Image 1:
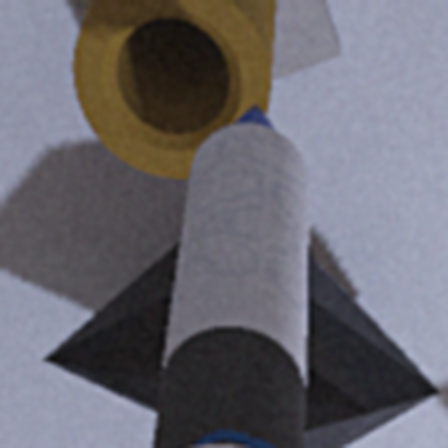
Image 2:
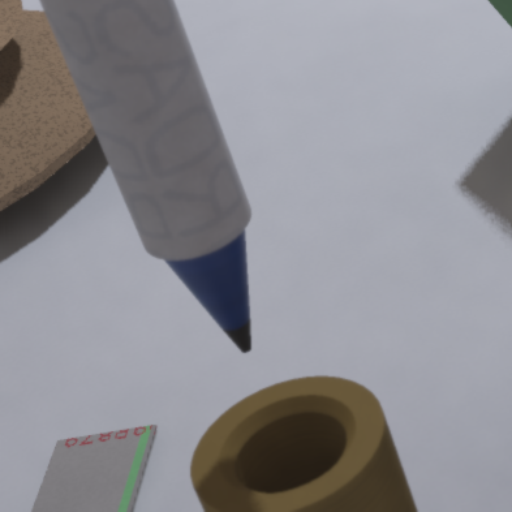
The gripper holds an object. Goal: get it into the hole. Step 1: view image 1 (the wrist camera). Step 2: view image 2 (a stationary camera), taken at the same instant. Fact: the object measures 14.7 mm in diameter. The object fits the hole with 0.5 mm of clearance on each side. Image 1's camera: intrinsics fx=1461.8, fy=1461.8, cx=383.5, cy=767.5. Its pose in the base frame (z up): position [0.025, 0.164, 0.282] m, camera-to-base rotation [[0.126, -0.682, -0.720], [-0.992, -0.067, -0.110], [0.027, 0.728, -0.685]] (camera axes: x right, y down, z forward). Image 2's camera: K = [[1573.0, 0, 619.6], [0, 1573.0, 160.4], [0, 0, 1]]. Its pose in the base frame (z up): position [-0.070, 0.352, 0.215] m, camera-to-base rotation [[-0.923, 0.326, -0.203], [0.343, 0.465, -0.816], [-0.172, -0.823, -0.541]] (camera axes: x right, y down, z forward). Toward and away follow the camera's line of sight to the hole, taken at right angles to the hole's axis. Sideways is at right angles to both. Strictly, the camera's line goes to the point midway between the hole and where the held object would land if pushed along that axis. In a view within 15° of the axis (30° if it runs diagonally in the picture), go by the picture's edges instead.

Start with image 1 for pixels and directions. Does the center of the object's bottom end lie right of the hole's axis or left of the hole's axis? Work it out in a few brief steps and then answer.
Leading end at (255, 109), hole at (172, 82)
Gap along the axis ≈ 8.9 mm
Pushed straight in, it lands at (257, 82)
Its miss has a component of 84.9 px right
Scale that way ≈ 7.34 px/mm
Offset = 84.9 / 7.34 = 11.6 mm
Final answer: Right
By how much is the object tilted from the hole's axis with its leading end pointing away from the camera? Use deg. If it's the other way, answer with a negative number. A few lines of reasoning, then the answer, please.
If it were straight, the object would be seen about 23° from end-on
It's seen about 23° from end-on
Its rear end leans 23 - 23 = 0°
Final answer: 0
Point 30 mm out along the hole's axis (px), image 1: (155, 180)
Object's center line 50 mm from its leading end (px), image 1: (240, 298)
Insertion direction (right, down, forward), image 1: [-0.03, -0.73, 0.69]
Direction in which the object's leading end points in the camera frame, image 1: [-0.03, -0.73, 0.69]
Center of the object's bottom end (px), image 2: (246, 349)
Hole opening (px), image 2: (287, 442)
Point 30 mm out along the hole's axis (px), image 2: (220, 272)
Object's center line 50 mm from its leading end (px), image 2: (124, 42)
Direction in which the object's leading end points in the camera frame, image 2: [0.17, 0.82, 0.54]
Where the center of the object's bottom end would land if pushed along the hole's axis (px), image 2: (265, 396)
